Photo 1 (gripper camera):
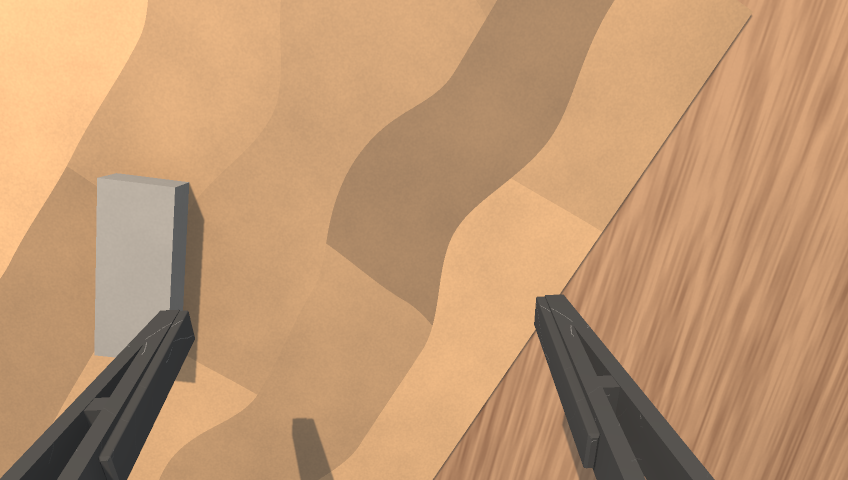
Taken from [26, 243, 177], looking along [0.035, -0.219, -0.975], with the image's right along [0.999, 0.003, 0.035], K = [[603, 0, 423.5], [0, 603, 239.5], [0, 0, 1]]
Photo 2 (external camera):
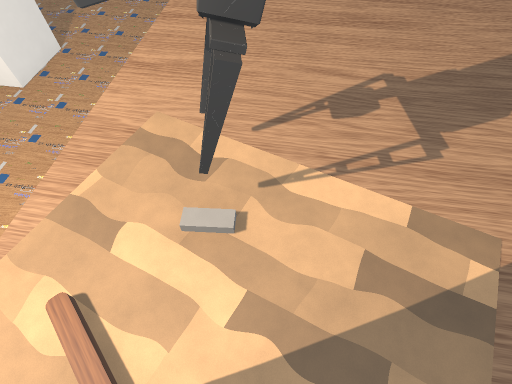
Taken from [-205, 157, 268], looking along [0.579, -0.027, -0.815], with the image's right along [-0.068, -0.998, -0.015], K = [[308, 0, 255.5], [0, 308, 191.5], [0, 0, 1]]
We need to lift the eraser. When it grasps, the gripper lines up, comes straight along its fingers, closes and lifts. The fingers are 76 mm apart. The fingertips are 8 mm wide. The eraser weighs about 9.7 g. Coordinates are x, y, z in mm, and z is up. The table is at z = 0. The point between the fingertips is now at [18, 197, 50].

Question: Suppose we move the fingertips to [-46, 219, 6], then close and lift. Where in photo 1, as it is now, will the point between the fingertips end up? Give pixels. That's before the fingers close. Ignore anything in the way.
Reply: [143, 191]

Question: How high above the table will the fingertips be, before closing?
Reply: 6 mm

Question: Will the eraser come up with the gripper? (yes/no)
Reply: yes
